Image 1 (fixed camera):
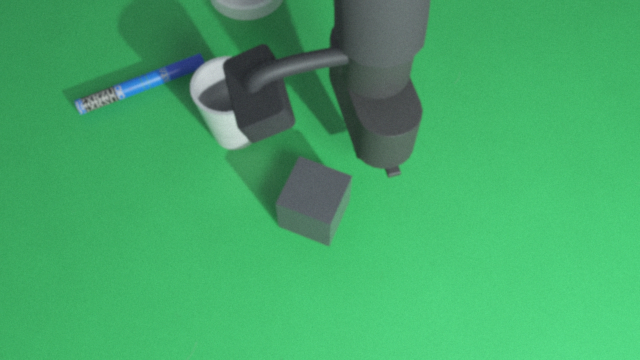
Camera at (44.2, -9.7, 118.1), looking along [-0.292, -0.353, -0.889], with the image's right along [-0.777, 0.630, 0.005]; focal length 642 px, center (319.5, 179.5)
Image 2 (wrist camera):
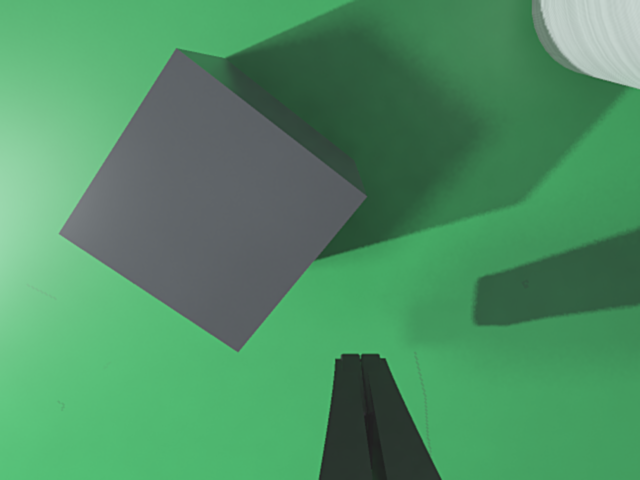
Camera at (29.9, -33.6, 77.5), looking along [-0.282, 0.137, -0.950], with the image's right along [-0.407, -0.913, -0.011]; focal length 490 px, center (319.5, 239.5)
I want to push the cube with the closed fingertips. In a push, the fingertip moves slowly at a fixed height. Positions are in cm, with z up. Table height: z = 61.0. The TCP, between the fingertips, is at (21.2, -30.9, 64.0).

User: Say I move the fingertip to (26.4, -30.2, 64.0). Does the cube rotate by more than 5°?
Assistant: No.

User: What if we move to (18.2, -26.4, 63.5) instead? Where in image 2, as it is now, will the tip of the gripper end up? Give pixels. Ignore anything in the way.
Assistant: (273, 478)
